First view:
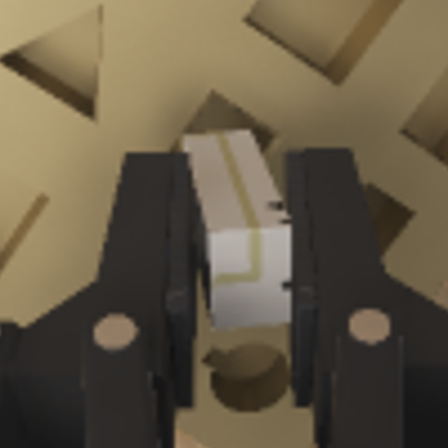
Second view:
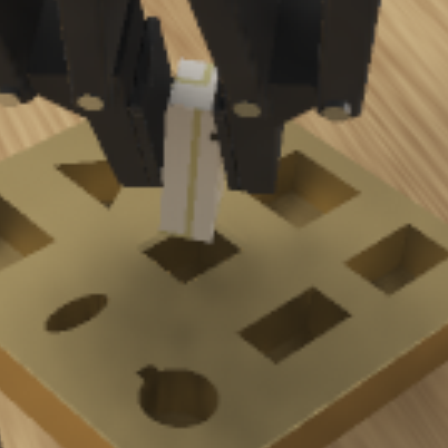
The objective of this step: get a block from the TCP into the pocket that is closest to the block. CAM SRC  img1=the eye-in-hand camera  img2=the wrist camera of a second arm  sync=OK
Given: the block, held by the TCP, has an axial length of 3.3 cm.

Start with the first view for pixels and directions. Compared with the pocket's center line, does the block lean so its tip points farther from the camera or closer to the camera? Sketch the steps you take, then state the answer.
If it were straight, the block would be seen about 21° from end-on
It's seen about 25° from end-on
Its tail end leans 25 - 21 = 4° farther from the camera, so its tip points closer to the camera
So: closer
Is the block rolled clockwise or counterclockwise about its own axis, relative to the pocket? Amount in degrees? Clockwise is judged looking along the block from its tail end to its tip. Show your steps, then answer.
Across its tip, its midline runs from (183, 177) to (250, 171)
Matched to the pocket, that would run from (189, 157) to (244, 191)
So it's rolled about 38° counterclockwise
So: 38 degrees counterclockwise
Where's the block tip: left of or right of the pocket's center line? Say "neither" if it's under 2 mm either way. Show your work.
Tip at (217, 174), pocket at (216, 158)
Gap along the axis ≈ 8.0 mm
Pushed straight in, it lands at (211, 157)
Its miss has a component of 4.4 px left
Scale that way ≈ 6.23 px/mm
Offset = 4.4 / 6.23 = 0.7 mm
So: neither
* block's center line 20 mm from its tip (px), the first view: (236, 233)
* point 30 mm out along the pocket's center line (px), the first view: (243, 232)
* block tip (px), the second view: (191, 214)
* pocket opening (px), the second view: (192, 247)
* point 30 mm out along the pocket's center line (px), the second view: (202, 127)
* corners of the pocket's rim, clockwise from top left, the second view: (142, 247), (201, 215), (242, 246), (184, 280)
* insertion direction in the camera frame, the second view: [-0.12, 0.72, 0.69]
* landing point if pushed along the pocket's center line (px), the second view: (189, 245)
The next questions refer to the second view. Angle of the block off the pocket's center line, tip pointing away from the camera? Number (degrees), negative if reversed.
4
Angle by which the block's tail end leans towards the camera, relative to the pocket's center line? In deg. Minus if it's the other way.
4
